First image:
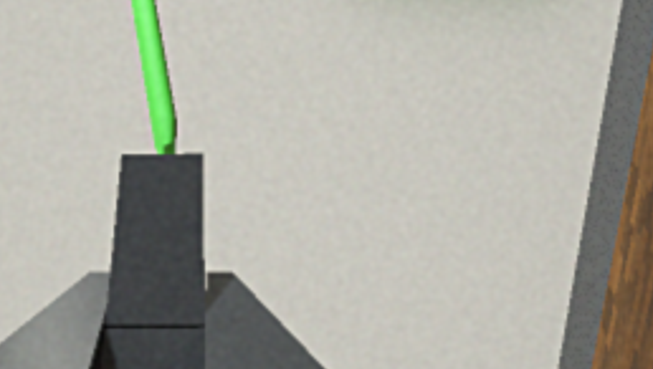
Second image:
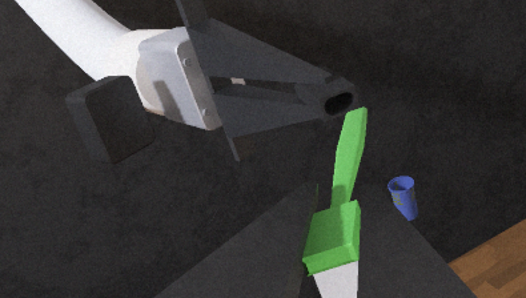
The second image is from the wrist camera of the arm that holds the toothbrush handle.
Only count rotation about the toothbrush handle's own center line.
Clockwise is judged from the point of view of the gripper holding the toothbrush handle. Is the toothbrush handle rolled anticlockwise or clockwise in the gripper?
Anticlockwise
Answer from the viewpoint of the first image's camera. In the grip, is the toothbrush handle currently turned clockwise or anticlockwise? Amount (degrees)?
20.6 deg clockwise
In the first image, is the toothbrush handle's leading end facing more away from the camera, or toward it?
Toward
